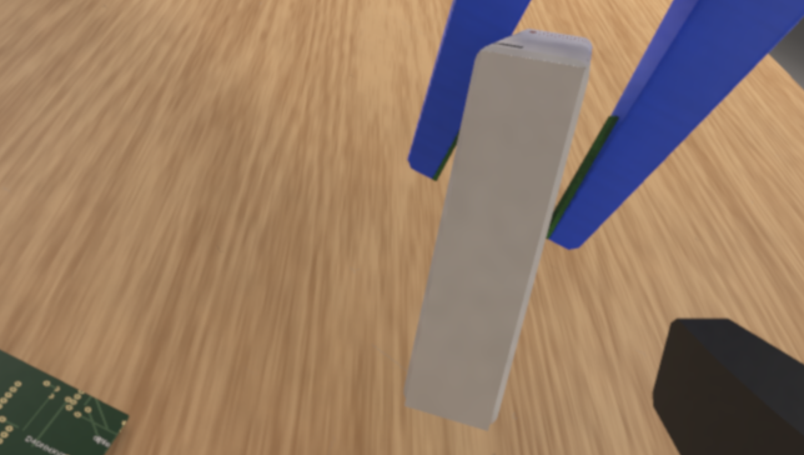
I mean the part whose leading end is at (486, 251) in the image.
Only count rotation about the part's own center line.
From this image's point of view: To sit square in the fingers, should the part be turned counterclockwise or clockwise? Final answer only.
clockwise

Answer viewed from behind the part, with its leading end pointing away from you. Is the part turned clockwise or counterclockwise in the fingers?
clockwise
